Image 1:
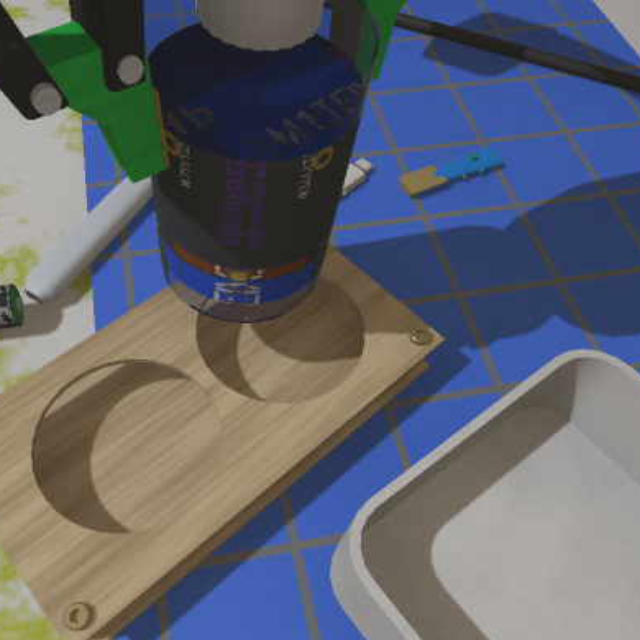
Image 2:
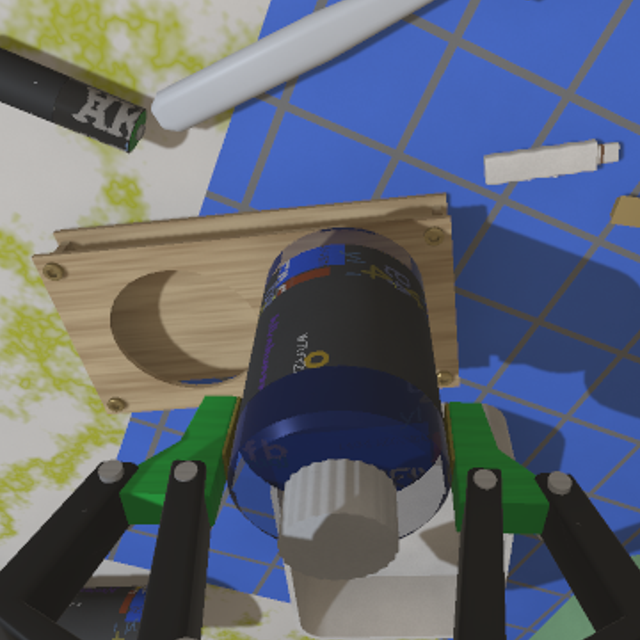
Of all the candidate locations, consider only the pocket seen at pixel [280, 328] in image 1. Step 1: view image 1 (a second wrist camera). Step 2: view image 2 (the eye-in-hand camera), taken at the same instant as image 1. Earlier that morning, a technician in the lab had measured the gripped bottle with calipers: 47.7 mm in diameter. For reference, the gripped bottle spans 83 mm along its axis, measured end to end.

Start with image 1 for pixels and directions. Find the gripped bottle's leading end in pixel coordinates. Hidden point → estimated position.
(241, 261)
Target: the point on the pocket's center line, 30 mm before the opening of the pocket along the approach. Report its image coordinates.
(287, 262)
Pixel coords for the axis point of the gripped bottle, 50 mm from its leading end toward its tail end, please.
(252, 111)
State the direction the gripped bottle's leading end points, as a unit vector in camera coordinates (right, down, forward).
[-0.06, 0.46, 0.88]
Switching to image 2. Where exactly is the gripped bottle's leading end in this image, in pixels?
(345, 290)
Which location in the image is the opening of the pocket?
(350, 319)
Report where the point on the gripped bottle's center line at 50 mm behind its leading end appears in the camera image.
(341, 417)
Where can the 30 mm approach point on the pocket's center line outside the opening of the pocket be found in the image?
(346, 380)
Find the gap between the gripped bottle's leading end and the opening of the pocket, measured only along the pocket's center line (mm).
11.9 mm
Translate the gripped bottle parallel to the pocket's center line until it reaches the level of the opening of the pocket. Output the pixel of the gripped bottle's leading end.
(346, 269)
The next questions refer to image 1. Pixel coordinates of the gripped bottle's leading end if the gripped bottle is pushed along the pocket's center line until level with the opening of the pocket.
(241, 286)
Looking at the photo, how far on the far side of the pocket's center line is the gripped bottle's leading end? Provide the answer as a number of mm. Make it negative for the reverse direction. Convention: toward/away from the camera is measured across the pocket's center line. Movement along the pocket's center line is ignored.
15.6
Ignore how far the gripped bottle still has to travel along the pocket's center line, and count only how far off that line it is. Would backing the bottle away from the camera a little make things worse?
Yes
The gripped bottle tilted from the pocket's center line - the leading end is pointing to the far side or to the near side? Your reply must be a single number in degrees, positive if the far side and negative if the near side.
1
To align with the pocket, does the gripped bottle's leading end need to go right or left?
Right
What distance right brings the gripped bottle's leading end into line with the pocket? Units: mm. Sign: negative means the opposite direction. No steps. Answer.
12.8
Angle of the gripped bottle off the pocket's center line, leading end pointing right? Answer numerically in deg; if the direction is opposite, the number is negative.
-3
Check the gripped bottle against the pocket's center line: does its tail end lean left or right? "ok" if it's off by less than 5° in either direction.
ok
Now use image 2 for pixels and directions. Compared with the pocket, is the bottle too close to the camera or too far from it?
Too close
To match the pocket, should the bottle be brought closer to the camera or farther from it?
Farther
